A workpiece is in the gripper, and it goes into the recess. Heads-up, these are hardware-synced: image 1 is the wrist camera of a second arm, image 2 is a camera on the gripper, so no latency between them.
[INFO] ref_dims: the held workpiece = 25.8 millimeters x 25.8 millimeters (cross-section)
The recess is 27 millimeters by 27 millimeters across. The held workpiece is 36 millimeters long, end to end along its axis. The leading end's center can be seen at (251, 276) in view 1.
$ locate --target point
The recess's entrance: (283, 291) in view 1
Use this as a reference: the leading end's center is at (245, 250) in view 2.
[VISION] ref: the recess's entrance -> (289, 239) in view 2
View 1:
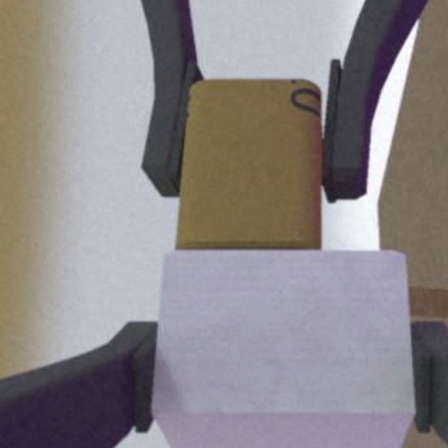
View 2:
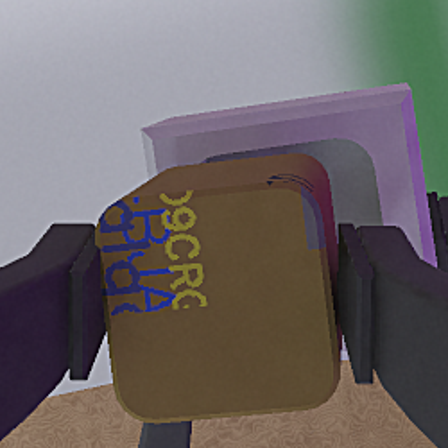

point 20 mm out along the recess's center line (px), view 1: (284, 196)
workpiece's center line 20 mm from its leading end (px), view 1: (255, 183)
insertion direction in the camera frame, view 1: [0.00, 0.89, -0.45]
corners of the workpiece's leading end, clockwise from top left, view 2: (150, 174), (321, 154), (342, 326), (171, 343)
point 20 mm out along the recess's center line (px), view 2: (277, 265)
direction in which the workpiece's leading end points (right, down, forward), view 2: [0.11, -0.04, 0.99]
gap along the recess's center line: 3 mm
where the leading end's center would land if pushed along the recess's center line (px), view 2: (248, 246)
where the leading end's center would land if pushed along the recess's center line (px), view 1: (250, 290)
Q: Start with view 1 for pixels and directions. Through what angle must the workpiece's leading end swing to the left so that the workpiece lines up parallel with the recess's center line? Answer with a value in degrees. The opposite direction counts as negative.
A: -1
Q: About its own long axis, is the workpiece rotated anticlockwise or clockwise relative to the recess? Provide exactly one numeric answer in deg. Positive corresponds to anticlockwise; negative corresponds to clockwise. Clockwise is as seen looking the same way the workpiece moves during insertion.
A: -2
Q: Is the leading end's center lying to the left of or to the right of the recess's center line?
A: left
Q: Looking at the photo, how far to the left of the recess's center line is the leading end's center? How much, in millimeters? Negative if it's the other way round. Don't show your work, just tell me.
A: 6
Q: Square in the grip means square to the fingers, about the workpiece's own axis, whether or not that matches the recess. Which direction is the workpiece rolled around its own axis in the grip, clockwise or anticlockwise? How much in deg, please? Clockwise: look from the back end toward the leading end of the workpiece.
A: 7 degrees anticlockwise
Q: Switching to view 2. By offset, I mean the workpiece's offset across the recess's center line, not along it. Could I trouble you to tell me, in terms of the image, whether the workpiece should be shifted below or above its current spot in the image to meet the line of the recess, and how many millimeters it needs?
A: Above, 1 mm
